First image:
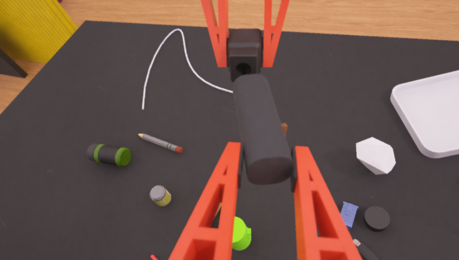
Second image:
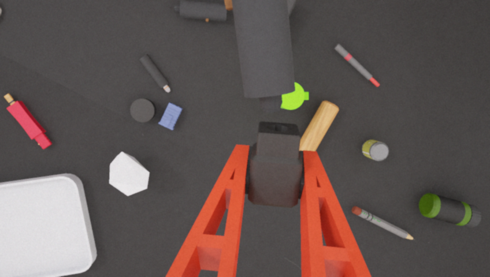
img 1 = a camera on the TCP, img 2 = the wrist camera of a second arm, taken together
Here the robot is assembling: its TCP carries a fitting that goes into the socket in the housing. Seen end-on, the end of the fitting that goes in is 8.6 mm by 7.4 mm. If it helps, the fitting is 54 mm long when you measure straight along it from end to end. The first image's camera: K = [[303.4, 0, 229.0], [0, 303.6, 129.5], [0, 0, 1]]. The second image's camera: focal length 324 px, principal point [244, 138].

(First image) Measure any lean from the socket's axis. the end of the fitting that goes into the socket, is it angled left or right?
left
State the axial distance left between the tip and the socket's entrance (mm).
4.8 mm
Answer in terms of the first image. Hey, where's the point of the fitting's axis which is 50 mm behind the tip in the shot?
[268, 163]
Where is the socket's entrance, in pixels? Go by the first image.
[243, 69]
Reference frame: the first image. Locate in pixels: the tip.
[248, 80]
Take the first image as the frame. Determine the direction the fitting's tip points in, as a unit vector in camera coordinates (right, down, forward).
[-0.10, -0.71, 0.70]
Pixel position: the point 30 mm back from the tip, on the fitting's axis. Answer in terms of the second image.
[261, 13]
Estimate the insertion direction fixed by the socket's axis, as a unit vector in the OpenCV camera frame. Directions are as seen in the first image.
[0.10, -0.72, 0.69]
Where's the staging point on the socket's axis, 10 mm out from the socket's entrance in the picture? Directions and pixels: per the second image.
[281, 97]
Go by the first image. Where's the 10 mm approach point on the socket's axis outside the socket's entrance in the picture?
[242, 82]
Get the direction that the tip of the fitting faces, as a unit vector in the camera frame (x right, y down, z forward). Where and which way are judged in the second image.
[0.13, 0.95, 0.28]
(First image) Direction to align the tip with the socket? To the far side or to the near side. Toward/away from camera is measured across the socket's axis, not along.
Near side
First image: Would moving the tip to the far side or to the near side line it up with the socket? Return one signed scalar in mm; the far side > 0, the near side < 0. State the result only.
-2.5
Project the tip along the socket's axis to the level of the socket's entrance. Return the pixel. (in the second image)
[270, 125]
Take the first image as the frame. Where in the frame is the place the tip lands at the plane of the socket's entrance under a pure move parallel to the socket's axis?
[248, 74]
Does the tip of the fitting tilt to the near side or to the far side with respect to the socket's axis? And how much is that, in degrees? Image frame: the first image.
Far side, 2°
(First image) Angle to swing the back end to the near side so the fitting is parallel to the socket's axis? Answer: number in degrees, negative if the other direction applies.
-2
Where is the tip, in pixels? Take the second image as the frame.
[272, 110]
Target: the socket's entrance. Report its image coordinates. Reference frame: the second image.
[278, 128]
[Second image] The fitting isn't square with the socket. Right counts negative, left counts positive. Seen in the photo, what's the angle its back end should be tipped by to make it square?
-11°
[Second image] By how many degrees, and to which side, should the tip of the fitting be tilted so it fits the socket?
11° to the left
